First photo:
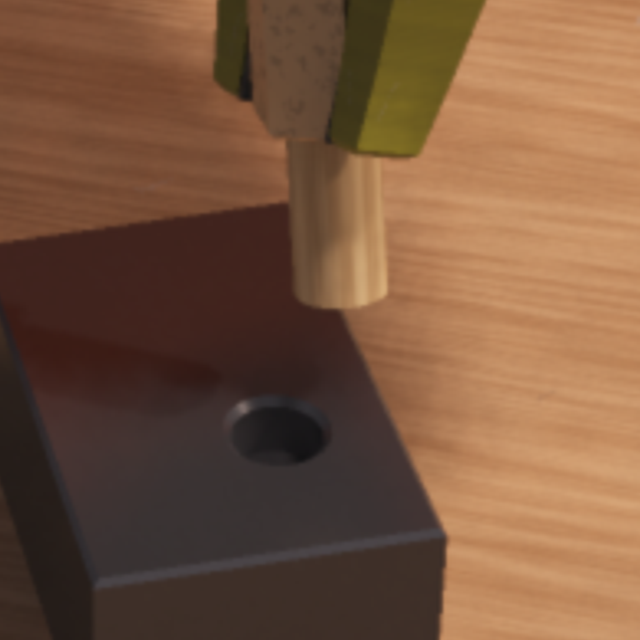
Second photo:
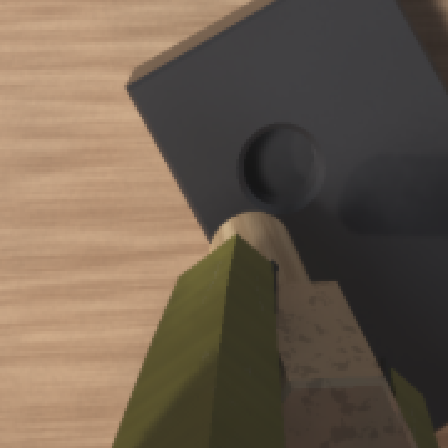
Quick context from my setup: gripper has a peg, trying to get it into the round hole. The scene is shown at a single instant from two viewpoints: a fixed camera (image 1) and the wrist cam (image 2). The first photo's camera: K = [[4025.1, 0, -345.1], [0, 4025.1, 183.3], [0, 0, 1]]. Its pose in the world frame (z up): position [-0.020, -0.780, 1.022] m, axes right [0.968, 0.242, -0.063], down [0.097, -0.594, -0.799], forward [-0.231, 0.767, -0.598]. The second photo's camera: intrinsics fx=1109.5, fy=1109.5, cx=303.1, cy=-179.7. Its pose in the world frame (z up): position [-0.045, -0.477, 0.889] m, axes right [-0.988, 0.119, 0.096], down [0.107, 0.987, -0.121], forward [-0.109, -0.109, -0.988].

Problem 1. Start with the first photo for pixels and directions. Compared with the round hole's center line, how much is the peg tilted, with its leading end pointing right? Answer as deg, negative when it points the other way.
5.1
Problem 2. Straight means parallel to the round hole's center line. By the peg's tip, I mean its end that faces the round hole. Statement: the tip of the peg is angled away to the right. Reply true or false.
true
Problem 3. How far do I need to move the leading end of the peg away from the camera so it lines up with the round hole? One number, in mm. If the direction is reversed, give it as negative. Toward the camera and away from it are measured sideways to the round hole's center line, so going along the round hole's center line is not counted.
-5
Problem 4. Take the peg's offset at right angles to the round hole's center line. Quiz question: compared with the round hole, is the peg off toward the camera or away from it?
Away from it
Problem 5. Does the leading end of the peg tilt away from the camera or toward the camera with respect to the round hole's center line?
Toward
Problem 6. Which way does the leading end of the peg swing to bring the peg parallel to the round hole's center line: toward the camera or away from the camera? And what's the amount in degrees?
Away, 15.8°
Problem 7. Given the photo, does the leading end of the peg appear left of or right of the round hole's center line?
Right
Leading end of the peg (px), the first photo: (341, 290)
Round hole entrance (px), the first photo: (277, 430)
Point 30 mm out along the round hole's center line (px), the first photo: (285, 207)
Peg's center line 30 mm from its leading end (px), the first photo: (327, 22)
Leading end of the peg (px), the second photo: (250, 251)
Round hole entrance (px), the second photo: (281, 168)
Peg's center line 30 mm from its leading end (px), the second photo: (312, 417)
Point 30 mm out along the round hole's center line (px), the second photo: (303, 222)
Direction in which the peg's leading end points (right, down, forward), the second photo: [-0.23, -0.13, 0.96]
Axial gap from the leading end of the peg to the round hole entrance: 15 mm
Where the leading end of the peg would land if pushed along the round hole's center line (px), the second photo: (244, 220)
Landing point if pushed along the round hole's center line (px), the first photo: (335, 400)
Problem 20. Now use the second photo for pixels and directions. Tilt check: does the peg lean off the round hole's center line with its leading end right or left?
Left
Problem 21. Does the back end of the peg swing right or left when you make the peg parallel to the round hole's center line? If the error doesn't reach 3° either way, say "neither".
Left
